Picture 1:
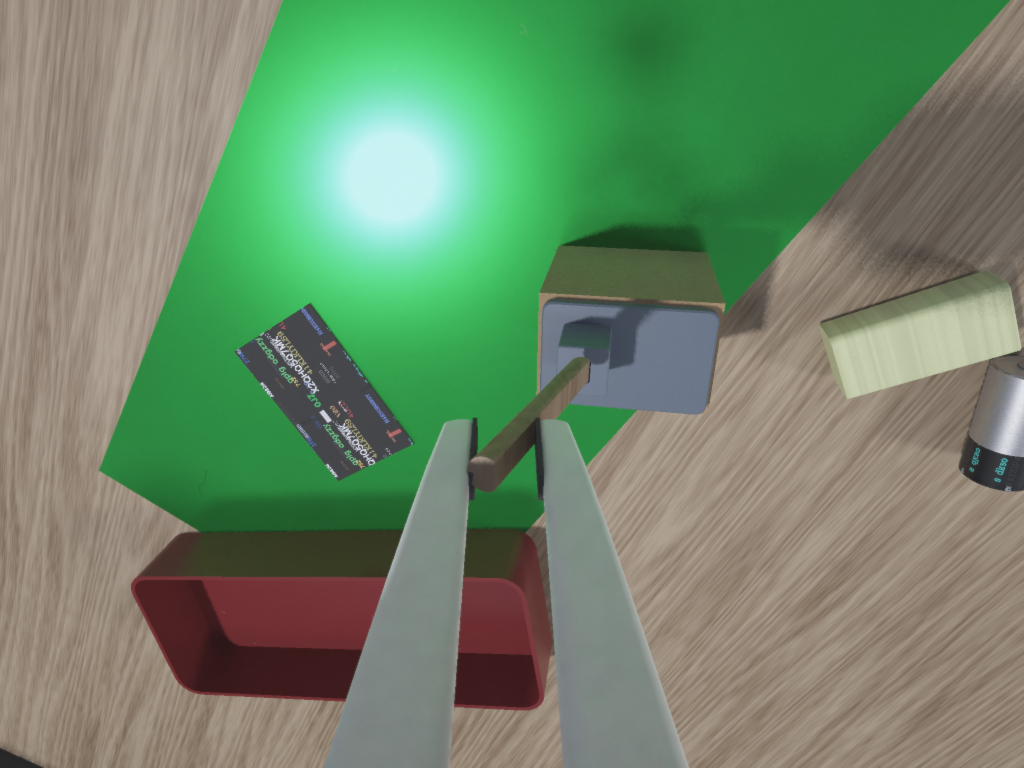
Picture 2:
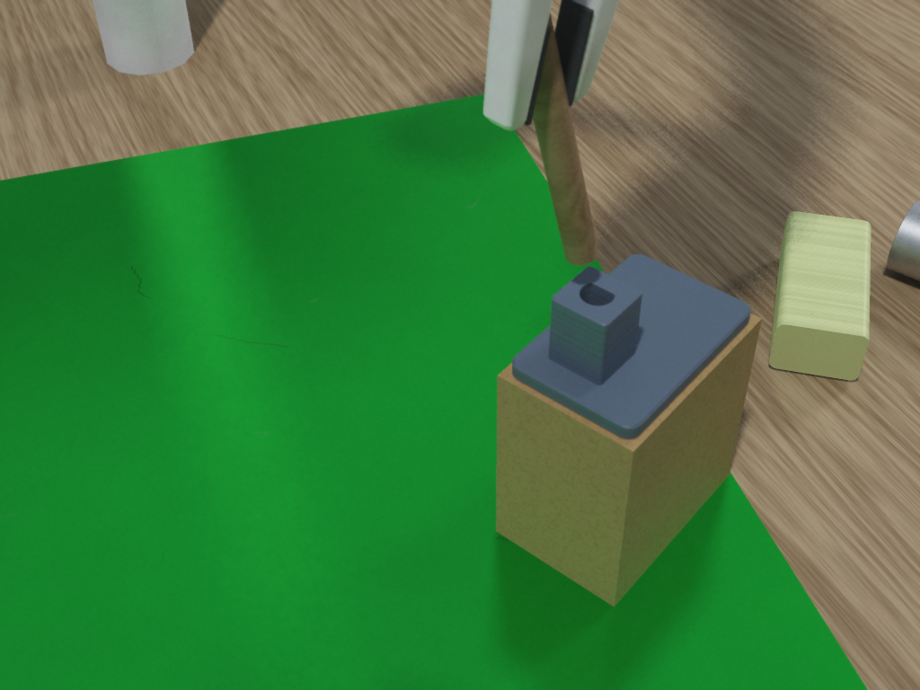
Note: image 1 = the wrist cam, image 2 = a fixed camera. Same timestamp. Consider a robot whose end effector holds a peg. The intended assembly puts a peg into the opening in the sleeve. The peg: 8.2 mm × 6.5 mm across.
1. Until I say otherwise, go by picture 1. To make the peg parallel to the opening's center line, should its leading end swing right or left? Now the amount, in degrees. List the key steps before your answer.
Leading end at (581, 369)
50 mm back along its center line: (520, 435)
If it were straight, that would be at (565, 459)
The difference has a component of 48.4 px left
At about 4.26 px/mm, that's 48.4 / 4.26 = 11.4 mm
Its back end leans asin(11.4 / 50) = 13° that way, so its leading end points right
Answer: left, 13°
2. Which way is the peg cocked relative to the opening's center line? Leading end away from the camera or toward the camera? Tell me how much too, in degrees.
away, 4°
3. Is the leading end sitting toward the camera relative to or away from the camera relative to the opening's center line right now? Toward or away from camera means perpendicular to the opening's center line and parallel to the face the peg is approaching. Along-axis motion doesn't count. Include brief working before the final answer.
Picture 1: leading end at (581, 369), opening at (582, 372)
Picture 2: leading end at (581, 253), opening at (597, 294)
Let g be the gap along the axis, d the offset away from picture 1's camera, and s the offset to the right in picture 1
s ≈ -0.3 mm
In picture 1 it looks -0.6 mm out along the axis: 0.43 g + 0.9 d = -0.6
In picture 2 it looks 9.6 mm out along the axis: 0.76 g - 0.4 d + 0.51 s = 9.6
Solving: g = 10.0 mm, d = -5.4 mm
Answer: toward
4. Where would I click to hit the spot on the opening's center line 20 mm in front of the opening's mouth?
(577, 401)
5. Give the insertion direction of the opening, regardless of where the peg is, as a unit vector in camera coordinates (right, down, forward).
[0.17, -0.44, 0.88]
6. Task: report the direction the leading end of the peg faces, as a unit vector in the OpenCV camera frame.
[0.39, -0.33, 0.86]
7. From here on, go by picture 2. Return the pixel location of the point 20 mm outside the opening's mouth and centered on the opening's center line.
(602, 228)
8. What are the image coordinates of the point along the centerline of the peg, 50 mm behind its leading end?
(546, 88)
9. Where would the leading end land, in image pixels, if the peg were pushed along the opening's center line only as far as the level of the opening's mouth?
(579, 284)
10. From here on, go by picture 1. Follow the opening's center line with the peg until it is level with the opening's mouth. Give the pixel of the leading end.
(583, 356)
